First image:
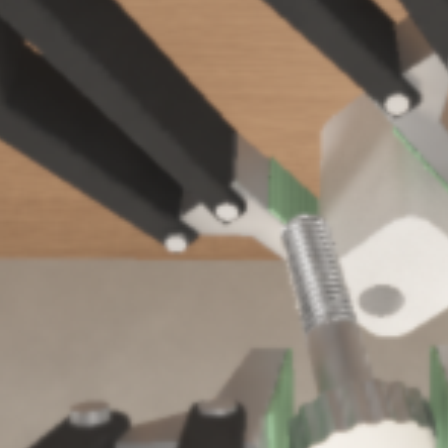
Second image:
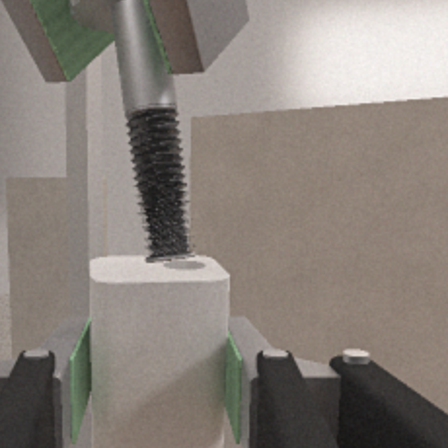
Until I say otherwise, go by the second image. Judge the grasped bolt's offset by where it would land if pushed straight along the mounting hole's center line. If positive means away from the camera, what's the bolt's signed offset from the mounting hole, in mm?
-31.3 mm
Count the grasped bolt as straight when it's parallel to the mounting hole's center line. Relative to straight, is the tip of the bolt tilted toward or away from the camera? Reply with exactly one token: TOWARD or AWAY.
TOWARD
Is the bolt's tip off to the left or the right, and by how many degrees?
The right, 8°
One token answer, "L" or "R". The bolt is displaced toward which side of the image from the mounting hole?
L
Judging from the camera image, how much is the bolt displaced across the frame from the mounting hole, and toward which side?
2.9 mm toward the left
